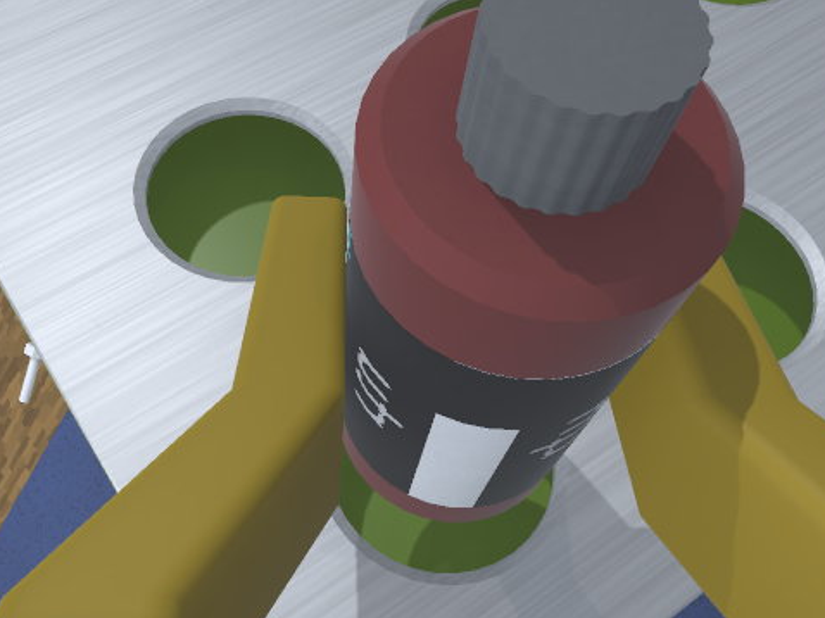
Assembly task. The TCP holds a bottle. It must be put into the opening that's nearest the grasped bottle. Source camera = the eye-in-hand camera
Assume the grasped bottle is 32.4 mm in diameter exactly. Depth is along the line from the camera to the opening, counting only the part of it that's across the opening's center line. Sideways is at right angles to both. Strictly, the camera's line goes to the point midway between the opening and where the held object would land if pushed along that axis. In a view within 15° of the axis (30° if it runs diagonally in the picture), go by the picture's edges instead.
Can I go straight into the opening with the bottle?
Yes. It's lined up and straight, so slide it straight in.
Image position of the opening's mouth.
(442, 453)
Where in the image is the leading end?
(447, 415)
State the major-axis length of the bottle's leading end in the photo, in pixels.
194 px
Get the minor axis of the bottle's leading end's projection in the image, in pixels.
179 px
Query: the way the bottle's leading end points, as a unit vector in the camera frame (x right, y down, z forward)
[-0.04, 0.45, 0.89]
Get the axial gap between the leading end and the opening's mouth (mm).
14.6 mm
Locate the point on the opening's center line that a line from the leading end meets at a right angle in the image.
(455, 423)
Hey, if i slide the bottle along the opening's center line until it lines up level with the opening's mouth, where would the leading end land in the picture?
(435, 446)
